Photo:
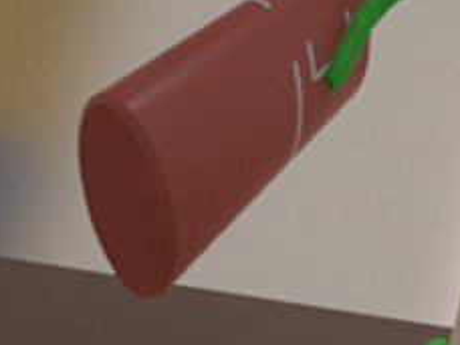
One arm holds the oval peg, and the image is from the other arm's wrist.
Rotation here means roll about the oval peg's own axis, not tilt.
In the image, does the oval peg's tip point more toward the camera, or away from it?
toward
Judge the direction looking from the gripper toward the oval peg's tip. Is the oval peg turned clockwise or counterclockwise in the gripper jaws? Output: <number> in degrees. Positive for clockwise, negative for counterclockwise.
4
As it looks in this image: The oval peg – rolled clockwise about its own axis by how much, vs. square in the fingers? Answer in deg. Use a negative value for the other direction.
-4
